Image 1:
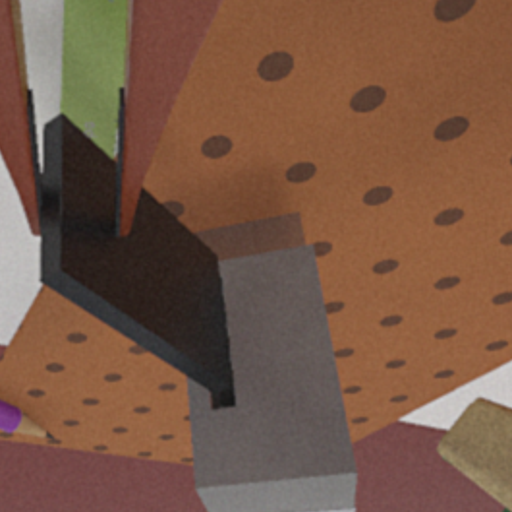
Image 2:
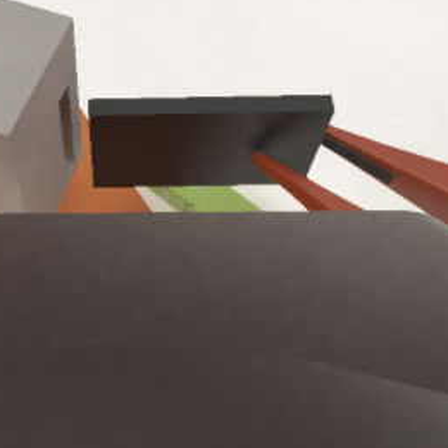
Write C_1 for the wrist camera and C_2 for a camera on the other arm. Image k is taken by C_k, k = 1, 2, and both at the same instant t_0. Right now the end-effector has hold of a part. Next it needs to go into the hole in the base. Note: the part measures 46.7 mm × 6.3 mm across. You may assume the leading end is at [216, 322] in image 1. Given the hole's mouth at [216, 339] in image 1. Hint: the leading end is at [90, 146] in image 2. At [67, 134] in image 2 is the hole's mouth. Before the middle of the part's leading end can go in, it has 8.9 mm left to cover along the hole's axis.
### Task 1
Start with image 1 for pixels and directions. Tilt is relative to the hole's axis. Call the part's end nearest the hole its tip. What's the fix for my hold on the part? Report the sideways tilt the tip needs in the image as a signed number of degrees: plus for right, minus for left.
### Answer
-22°

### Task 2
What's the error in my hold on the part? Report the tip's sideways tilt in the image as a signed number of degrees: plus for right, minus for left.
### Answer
22°
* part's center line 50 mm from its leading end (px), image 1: [118, 245]
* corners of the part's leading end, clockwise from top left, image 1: [200, 263], [218, 255], [233, 388], [214, 394]
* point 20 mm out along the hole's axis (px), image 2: [122, 152]
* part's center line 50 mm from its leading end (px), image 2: [238, 144]
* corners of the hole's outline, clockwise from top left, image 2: [68, 84], [75, 161], [67, 177], [59, 102]
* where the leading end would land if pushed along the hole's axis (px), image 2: [66, 138]
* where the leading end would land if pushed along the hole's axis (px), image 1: [220, 336]

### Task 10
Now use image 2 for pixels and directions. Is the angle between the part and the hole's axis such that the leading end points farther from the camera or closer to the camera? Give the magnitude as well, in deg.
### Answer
closer, 11 deg

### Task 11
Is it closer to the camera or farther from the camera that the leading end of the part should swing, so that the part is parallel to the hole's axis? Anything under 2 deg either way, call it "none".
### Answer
farther
